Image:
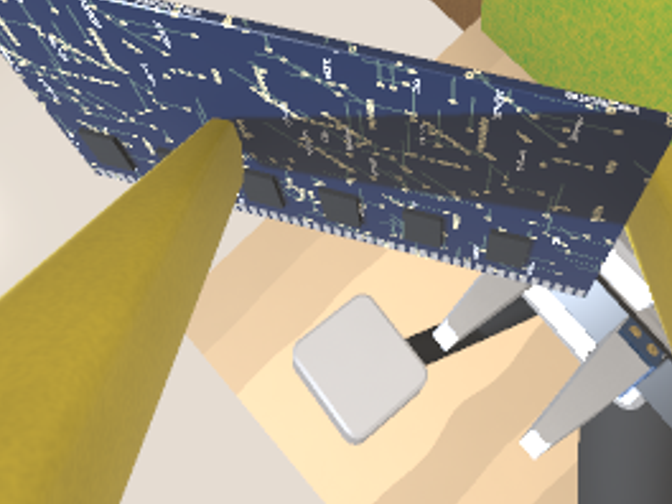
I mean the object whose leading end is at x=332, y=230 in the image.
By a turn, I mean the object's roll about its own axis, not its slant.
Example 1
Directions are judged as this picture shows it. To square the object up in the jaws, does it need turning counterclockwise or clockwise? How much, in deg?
15° counterclockwise

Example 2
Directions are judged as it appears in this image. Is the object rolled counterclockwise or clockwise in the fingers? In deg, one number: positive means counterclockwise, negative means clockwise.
-15
